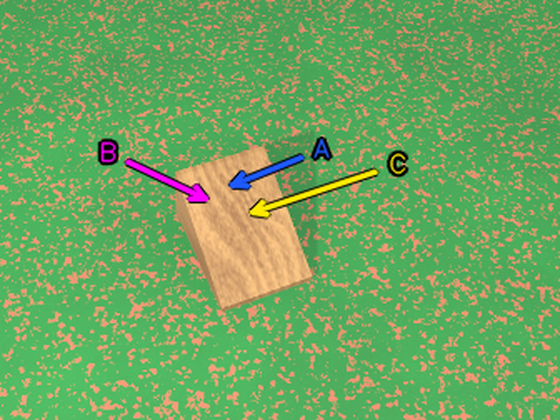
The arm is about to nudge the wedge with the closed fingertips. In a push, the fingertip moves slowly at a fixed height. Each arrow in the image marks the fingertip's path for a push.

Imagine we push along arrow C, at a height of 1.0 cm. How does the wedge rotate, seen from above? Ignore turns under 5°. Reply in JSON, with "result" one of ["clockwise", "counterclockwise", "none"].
{"result": "none"}

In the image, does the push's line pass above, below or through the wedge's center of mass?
Through it

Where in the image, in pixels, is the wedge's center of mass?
[235, 219]

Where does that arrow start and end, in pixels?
From [375, 172] to [252, 212]
